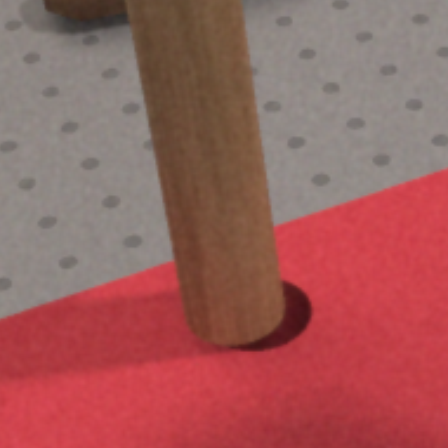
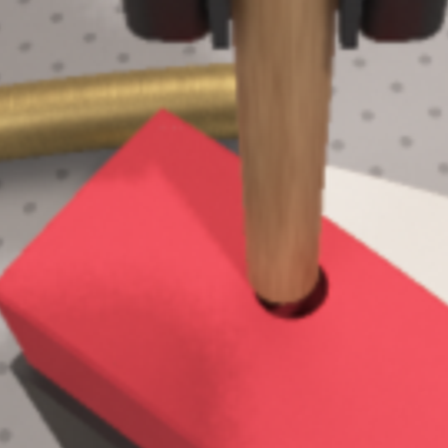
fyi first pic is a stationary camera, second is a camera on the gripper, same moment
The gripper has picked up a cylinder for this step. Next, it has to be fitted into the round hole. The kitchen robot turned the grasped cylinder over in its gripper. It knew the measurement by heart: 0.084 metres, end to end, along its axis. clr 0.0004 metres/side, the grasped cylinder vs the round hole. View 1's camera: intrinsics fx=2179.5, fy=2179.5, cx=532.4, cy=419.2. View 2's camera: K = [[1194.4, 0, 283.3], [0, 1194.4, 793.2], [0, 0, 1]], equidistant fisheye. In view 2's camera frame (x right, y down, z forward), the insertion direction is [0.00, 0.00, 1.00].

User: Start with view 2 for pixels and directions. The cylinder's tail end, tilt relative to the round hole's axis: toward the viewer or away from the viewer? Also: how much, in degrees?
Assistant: 0 degrees
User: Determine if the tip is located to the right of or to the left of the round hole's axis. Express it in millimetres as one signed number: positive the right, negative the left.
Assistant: -1.2
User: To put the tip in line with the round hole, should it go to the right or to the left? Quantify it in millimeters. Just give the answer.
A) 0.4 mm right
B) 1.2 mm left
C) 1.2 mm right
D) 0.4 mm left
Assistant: C
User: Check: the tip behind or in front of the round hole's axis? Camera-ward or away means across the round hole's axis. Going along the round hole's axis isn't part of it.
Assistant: Behind
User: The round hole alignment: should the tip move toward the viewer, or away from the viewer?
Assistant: Toward
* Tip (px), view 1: x=234, y=310
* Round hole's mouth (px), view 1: x=258, y=313
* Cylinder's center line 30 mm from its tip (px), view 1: x=194, y=65
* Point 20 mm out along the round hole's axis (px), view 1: x=234, y=157
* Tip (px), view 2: x=282, y=271
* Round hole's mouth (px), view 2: x=291, y=285
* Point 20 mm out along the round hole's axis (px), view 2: x=292, y=221
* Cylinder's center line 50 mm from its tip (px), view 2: x=283, y=71
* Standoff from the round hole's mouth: 0.8 mm
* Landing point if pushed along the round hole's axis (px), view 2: x=282, y=273
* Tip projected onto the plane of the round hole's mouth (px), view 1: x=235, y=316
